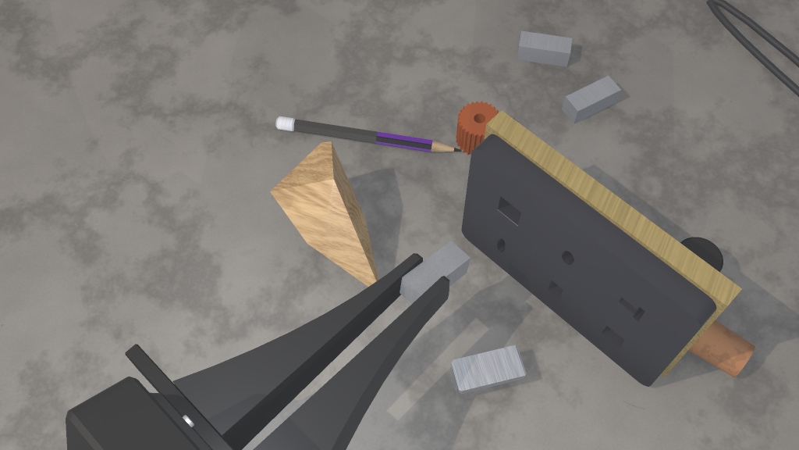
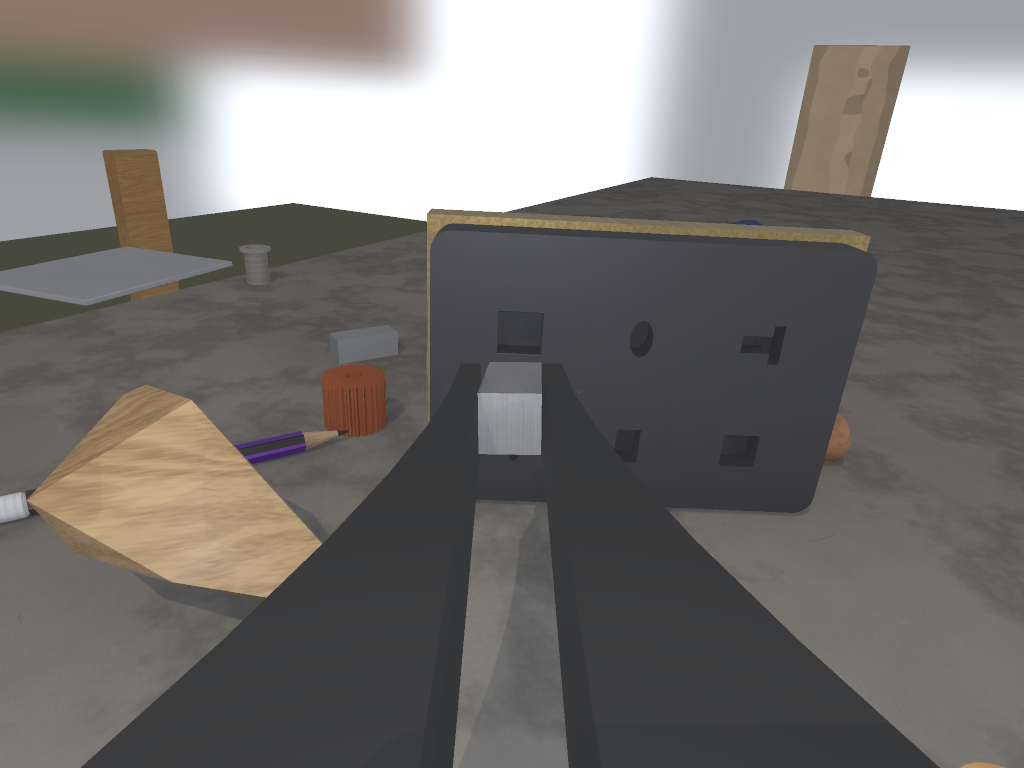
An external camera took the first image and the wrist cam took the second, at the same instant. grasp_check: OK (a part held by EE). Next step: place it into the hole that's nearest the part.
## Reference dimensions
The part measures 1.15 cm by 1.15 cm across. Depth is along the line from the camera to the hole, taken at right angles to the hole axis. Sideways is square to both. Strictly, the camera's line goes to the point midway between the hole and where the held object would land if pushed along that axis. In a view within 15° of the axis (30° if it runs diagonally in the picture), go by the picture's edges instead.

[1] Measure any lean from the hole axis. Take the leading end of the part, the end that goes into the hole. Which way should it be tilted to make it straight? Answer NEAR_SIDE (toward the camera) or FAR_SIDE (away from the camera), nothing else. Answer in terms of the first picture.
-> NEAR_SIDE
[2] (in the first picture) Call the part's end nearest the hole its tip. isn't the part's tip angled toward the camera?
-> no
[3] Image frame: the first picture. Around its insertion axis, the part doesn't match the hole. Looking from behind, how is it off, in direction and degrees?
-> Counter-clockwise by 3°
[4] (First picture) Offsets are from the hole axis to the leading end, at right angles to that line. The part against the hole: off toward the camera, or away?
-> away
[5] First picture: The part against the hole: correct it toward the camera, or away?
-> toward the camera
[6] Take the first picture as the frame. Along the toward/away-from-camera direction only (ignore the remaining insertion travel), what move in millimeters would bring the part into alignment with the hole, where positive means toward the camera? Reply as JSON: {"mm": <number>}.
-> {"mm": 2.5}
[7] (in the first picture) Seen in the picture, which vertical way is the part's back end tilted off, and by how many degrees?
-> Up, 6°
